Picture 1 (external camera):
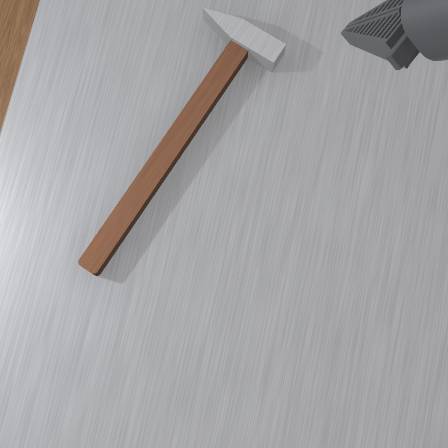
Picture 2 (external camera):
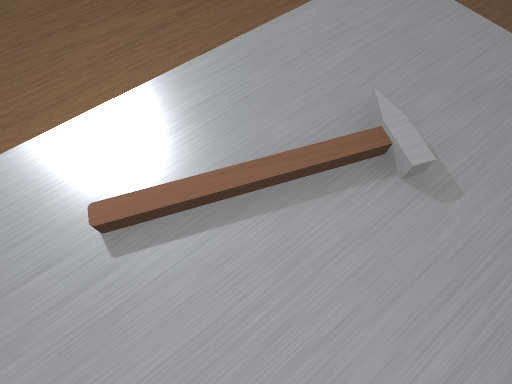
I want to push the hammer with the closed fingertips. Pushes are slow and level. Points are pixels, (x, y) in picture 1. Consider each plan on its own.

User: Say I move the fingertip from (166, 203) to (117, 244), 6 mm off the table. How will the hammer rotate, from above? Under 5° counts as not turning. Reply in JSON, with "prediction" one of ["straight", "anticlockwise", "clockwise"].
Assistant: {"prediction": "straight"}

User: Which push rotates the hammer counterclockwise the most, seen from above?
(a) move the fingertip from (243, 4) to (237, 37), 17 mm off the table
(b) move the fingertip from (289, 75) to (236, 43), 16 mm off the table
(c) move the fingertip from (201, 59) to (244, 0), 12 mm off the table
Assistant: (b)

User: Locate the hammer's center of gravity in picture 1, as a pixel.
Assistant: (235, 58)
